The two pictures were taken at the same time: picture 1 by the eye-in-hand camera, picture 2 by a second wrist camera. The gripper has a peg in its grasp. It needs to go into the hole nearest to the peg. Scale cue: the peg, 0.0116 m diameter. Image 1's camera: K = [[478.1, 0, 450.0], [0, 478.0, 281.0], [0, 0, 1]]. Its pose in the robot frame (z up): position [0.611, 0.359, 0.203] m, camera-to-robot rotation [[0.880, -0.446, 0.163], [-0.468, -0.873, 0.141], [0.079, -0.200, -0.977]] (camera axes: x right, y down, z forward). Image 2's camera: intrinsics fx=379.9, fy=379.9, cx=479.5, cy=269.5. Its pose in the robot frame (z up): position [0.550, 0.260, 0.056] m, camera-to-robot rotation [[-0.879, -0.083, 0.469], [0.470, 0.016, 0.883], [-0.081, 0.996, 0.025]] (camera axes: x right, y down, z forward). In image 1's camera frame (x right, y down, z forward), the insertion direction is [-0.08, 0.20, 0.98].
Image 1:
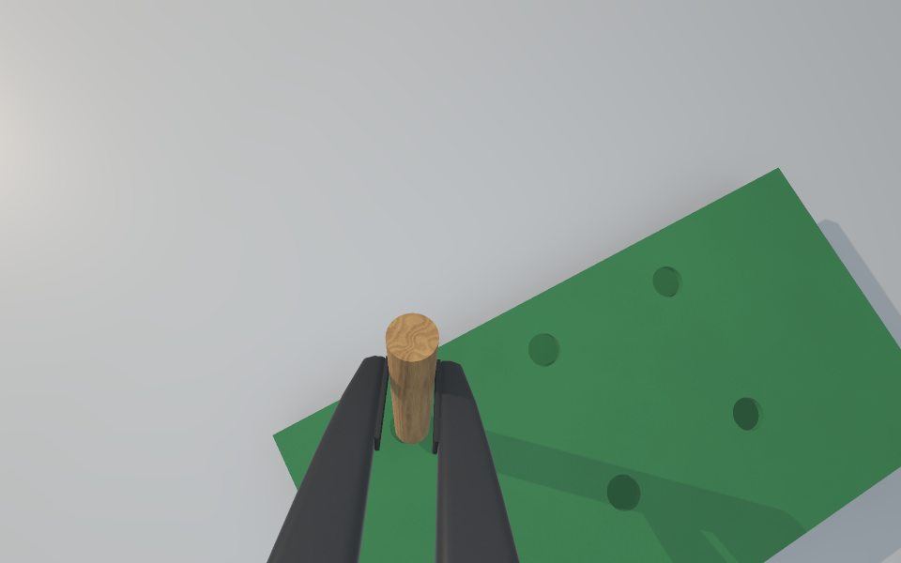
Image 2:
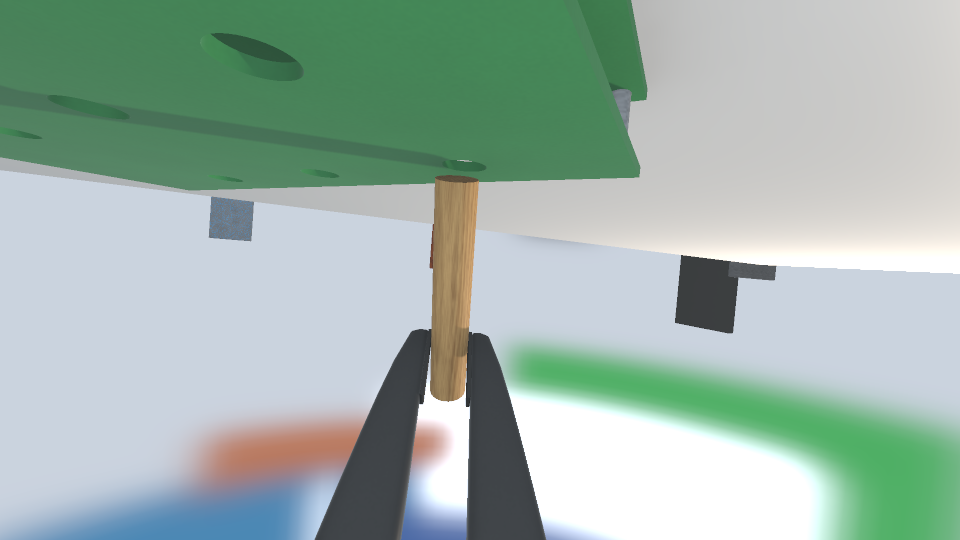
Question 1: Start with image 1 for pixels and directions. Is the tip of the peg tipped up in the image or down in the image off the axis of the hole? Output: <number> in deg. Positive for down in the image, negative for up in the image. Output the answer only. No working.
21

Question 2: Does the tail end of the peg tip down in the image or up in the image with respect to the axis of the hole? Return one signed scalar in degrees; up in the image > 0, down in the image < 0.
21
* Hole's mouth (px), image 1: (407, 425)
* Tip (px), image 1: (412, 426)
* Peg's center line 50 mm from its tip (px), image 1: (412, 370)
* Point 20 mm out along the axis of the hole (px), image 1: (407, 431)
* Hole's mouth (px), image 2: (464, 166)
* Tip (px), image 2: (457, 178)
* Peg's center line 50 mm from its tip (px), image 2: (449, 340)
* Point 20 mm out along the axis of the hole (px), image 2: (458, 241)
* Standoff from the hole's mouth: 3.5 mm
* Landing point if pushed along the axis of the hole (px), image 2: (458, 165)
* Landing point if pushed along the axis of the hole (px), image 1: (412, 425)

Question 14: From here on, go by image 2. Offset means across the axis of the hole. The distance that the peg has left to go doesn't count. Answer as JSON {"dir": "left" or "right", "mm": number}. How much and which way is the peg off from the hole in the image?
{"dir": "left", "mm": 1.6}

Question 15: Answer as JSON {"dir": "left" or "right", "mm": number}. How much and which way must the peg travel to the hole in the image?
{"dir": "right", "mm": 1.6}
